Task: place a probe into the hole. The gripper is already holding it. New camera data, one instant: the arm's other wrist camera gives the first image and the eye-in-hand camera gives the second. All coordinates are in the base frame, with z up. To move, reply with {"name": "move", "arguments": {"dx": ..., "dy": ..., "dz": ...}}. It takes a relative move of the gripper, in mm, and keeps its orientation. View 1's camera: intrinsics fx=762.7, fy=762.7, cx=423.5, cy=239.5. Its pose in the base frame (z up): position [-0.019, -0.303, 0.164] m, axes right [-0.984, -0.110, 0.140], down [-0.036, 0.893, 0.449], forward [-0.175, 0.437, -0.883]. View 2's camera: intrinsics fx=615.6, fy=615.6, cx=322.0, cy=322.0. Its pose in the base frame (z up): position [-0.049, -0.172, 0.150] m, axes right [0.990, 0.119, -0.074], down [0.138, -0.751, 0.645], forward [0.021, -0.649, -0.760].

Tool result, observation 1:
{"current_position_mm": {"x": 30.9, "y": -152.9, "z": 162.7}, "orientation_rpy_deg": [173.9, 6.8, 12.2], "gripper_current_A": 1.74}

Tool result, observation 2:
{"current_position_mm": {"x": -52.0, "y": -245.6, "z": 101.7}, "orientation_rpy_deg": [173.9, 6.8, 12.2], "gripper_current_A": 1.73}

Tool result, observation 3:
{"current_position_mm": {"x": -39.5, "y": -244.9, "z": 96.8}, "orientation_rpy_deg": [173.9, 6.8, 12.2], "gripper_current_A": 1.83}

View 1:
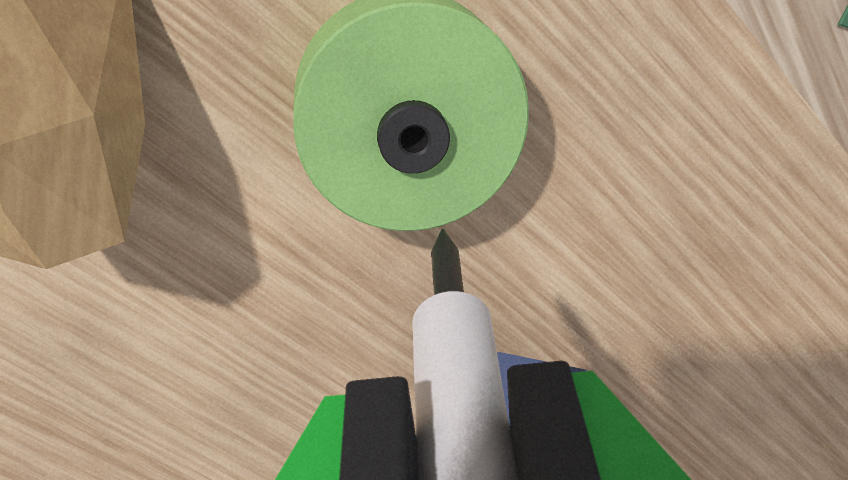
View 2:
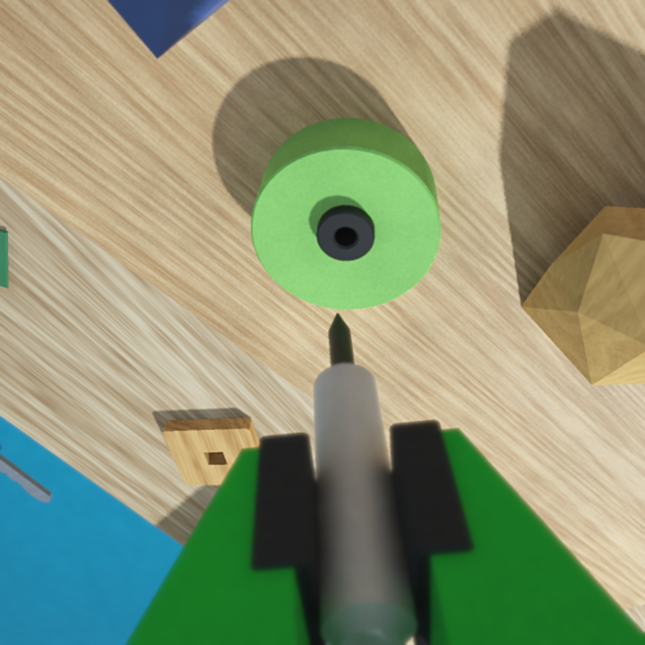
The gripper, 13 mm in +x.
{"name": "move", "arguments": {"dx": 13.0, "dy": 0.0, "dz": 0.0}}
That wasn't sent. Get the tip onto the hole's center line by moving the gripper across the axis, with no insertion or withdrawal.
{"name": "move", "arguments": {"dx": 0.5, "dy": -3.5, "dz": 0.0}}
